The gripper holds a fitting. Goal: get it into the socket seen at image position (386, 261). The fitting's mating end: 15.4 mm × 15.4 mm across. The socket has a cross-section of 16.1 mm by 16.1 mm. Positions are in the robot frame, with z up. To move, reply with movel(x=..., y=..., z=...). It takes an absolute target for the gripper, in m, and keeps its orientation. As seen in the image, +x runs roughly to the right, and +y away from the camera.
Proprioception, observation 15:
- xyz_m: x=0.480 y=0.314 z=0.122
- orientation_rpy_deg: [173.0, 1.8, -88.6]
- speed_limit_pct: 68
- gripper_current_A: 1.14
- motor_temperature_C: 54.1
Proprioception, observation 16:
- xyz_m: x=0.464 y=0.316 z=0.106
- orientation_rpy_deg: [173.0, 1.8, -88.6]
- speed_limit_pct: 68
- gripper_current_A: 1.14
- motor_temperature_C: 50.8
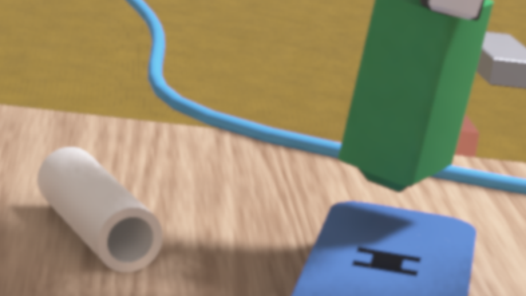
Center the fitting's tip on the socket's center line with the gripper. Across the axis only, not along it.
movel(x=0.463, y=0.283, z=0.106)
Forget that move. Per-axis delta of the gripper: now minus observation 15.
x=-0.016 y=0.002 z=-0.016
